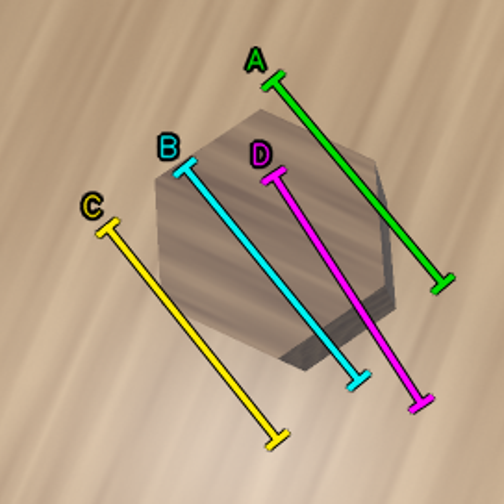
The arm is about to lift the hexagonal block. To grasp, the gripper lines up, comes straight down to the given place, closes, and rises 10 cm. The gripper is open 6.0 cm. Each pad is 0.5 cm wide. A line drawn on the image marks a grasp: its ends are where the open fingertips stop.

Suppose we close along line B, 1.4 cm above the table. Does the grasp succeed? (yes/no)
yes
